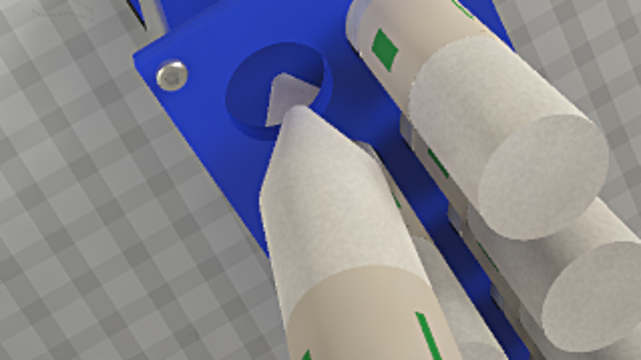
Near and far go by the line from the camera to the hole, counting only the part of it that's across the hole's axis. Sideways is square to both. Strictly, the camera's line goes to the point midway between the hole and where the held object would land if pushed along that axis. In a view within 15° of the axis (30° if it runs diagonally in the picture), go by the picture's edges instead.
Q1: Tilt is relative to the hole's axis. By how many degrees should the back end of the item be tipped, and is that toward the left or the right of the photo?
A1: 8°, toward the right.
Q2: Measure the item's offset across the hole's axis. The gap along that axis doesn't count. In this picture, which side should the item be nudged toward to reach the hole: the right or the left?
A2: It should be nudged toward the left.
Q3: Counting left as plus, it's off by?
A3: -1.1 mm
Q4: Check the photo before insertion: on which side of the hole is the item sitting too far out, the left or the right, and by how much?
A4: The right, 1.1 mm
